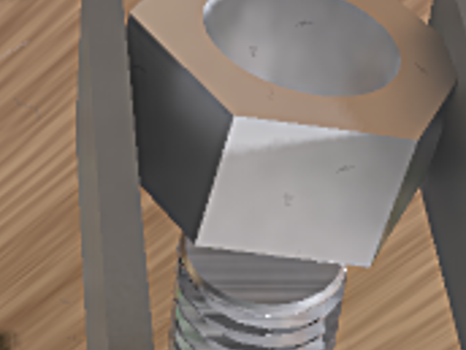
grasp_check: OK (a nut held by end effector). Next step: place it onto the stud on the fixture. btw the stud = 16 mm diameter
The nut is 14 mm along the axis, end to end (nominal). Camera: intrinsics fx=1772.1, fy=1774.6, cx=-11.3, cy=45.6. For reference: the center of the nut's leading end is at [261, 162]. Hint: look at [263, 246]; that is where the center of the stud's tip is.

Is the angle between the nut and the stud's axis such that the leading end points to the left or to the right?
Left

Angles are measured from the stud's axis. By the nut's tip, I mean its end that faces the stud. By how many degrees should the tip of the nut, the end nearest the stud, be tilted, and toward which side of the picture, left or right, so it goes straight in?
8° to the right

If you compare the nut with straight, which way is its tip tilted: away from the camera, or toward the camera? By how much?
Toward the camera, 7 degrees

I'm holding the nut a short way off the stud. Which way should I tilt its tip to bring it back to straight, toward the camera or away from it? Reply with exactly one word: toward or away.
away

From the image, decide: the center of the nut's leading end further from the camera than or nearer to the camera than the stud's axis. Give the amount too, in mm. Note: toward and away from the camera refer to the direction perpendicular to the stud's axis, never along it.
0 mm
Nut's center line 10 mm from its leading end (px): [290, 71]
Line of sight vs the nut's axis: 55°
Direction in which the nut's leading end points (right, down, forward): [-0.17, 0.82, 0.55]
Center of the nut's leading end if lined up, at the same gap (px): [275, 162]
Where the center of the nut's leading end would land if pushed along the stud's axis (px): [250, 246]
